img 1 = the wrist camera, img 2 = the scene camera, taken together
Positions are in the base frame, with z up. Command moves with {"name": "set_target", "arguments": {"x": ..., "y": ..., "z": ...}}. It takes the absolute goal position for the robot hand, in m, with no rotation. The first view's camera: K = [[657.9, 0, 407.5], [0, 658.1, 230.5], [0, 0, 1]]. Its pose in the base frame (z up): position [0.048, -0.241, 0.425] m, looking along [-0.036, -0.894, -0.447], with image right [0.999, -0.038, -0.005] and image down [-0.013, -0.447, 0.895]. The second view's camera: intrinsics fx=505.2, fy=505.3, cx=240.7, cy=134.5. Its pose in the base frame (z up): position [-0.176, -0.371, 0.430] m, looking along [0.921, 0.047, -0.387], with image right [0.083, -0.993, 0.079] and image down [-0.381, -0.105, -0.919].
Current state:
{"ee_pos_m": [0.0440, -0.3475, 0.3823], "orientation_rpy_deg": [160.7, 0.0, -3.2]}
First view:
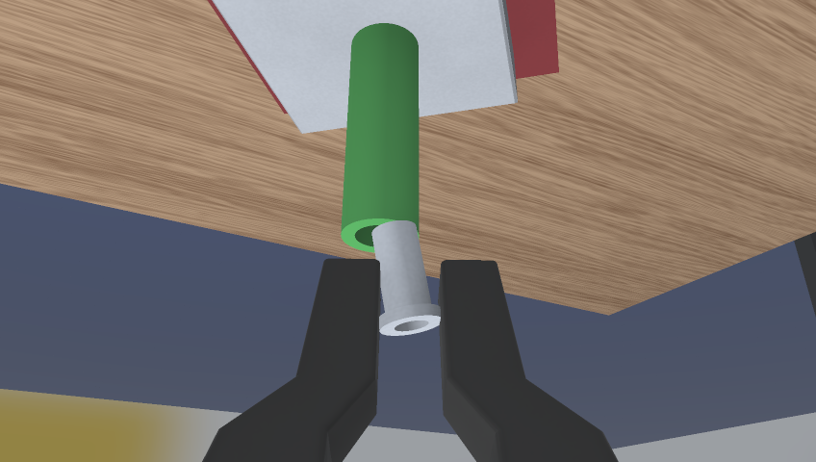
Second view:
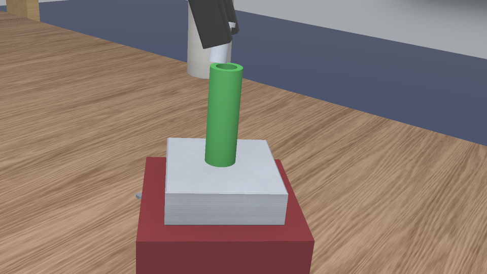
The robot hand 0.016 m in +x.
{"name": "set_target", "arguments": {"x": 0.0600, "y": -0.3475, "z": 0.3823}}

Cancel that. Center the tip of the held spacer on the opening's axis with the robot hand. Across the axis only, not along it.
{"name": "set_target", "arguments": {"x": 0.0412, "y": -0.3519, "z": 0.3823}}
